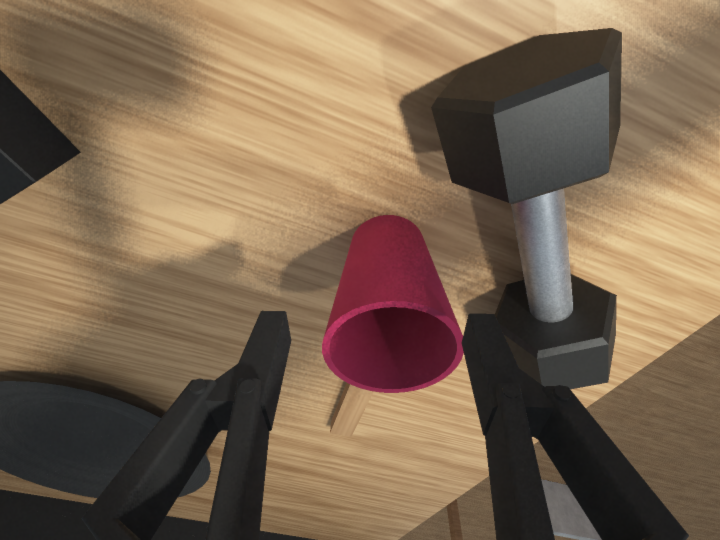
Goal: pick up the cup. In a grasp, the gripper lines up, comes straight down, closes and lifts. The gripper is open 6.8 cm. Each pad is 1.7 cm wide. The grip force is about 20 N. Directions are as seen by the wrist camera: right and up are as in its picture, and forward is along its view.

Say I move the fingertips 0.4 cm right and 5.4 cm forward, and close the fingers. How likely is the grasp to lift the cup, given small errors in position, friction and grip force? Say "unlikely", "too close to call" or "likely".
unlikely
